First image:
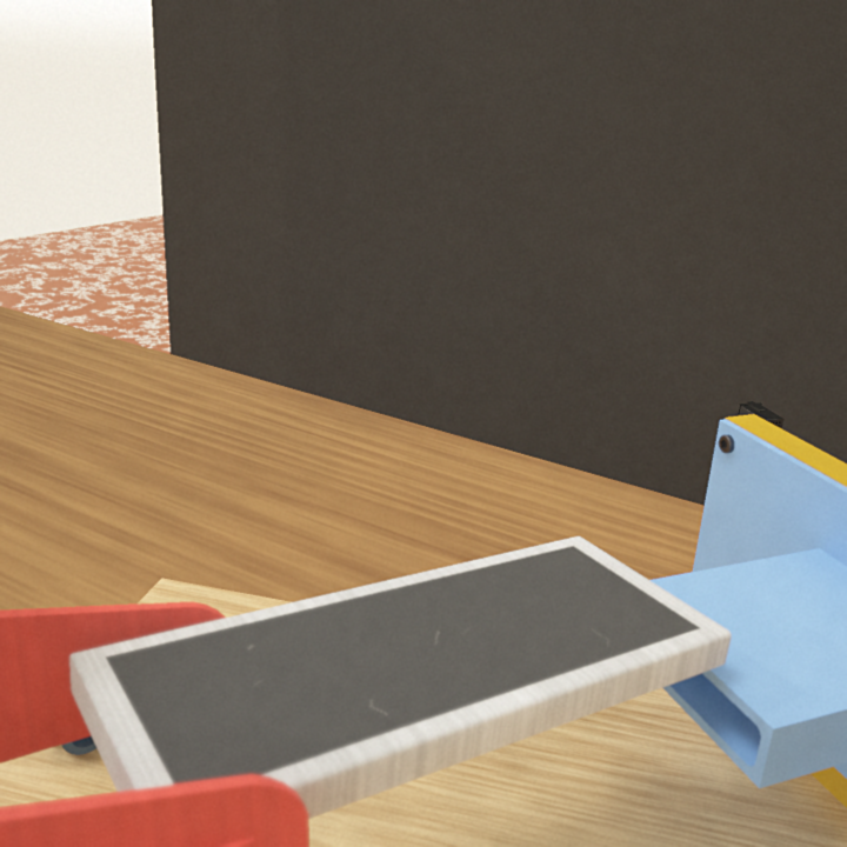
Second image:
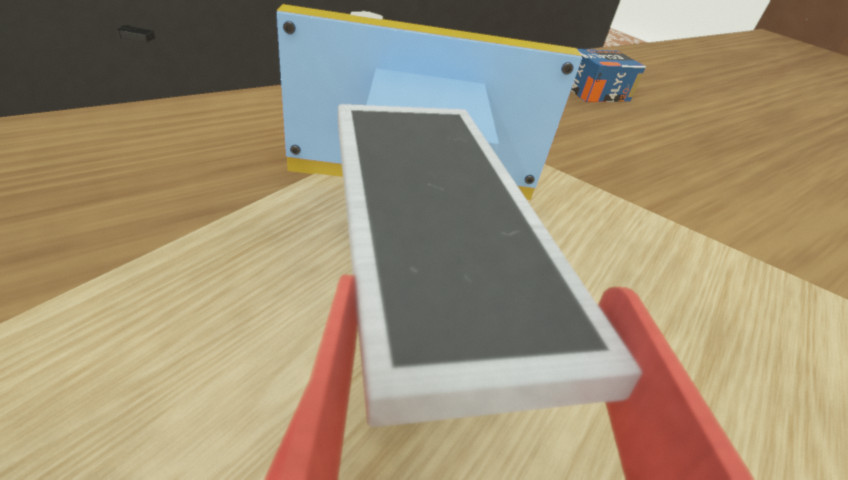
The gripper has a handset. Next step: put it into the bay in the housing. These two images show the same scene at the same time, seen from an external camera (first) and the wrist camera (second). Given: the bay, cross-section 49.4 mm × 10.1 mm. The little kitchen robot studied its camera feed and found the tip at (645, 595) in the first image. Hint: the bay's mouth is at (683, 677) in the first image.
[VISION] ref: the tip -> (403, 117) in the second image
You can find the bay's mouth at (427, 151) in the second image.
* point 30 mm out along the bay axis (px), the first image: (565, 705)
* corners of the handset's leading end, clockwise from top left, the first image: (577, 534), (733, 632), (725, 666), (572, 564)
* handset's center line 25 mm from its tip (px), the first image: (561, 620)
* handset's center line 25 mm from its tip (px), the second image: (415, 147)
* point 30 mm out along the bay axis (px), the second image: (427, 194)
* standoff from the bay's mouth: 4.8 mm
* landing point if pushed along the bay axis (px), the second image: (404, 111)
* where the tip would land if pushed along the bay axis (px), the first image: (663, 591)
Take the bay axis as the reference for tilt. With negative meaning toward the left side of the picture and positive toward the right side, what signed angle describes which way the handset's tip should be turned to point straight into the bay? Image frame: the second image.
+11°
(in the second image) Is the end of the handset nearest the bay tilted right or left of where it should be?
left
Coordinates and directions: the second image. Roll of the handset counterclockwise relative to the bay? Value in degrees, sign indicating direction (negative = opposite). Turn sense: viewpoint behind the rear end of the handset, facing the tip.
1
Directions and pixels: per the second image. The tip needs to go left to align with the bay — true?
no
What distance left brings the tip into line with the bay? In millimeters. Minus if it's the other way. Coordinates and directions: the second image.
-10.1
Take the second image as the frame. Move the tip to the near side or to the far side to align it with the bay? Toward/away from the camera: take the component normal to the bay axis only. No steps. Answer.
far side
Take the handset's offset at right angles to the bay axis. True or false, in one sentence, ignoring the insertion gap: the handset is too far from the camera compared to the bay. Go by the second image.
False, it is not too far from the camera.
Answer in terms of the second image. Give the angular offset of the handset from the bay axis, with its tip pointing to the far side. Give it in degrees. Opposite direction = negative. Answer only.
3
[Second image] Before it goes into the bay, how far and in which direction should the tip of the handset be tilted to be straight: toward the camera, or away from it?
3° toward the camera
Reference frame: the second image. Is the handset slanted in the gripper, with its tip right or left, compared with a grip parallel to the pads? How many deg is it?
left, 11°
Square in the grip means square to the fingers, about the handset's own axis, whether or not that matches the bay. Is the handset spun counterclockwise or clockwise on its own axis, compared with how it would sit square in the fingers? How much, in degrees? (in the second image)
clockwise, 4°
